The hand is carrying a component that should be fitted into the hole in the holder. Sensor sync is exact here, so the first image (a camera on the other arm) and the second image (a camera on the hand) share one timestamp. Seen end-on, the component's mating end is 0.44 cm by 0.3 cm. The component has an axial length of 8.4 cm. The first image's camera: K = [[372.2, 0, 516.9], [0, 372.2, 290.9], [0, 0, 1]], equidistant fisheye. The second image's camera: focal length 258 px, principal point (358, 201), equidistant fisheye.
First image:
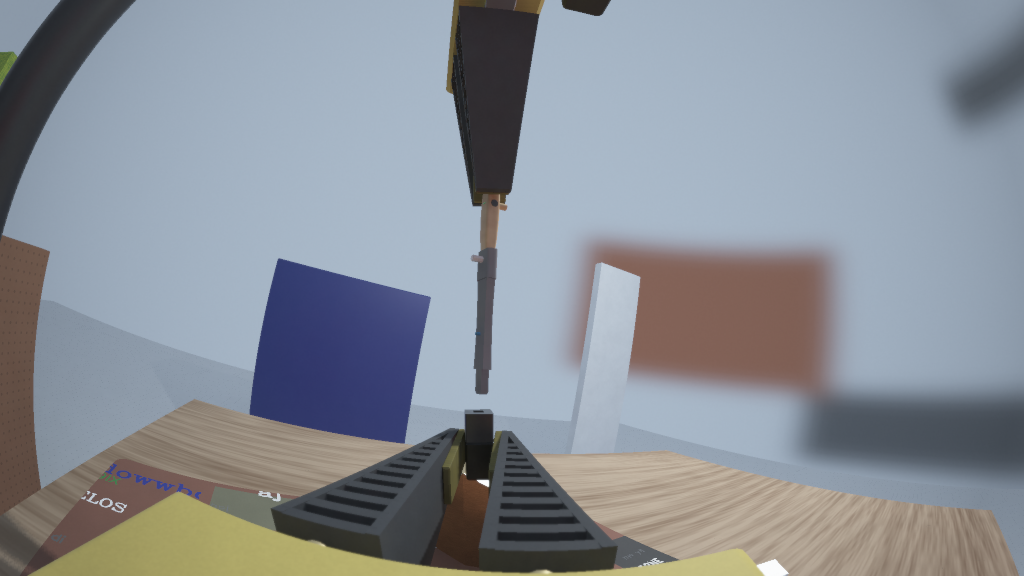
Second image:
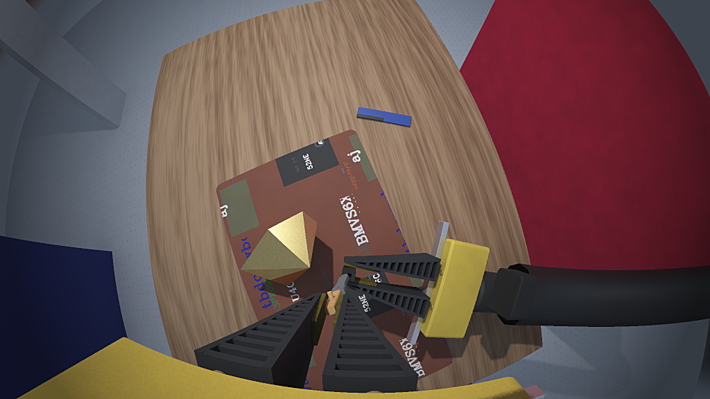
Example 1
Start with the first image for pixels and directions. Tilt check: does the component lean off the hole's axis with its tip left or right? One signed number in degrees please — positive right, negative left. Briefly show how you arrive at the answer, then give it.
Tip at (481, 394)
50 mm back along its center line: (487, 256)
If it were straight, that would be at (482, 255)
The difference has a component of 5.0 px right
At about 2.71 px/mm, that's 5.0 / 2.71 = 1.8 mm
Its tail end leans asin(1.8 / 50) = 2° that way, so its tip points left
So: -2
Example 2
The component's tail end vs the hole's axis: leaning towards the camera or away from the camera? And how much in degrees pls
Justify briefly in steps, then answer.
If it were straight, the component would be seen about 84° from end-on
It's seen about 85° from end-on
Its tail end leans 85 - 84 = 1° away from the camera, so its tip points towards the camera
So: Away, 1 deg
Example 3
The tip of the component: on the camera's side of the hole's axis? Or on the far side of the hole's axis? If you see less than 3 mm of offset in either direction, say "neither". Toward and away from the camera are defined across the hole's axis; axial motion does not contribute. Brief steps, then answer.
The first image: tip at (481, 394), hole at (478, 411)
The second image: tip at (345, 275), hole at (348, 275)
Let g be the gap along the axis, d the offset away from the first image's camera, and s the offset to the right in the first image
s ≈ 1.1 mm
In the first image it looks 6.2 mm out along the axis: 0.99 g + 0.15 d = 6.2
In the second image it looks -2.4 mm across the axis (right is positive): -0.99 d - 0.1 s = -2.4
Solving: g = 5.9 mm, d = 2.3 mm
So: neither
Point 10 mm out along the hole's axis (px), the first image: (478, 383)
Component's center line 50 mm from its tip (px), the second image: (338, 292)
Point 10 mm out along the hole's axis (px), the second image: (347, 278)
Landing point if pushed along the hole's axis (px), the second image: (345, 273)
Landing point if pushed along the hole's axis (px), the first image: (481, 410)
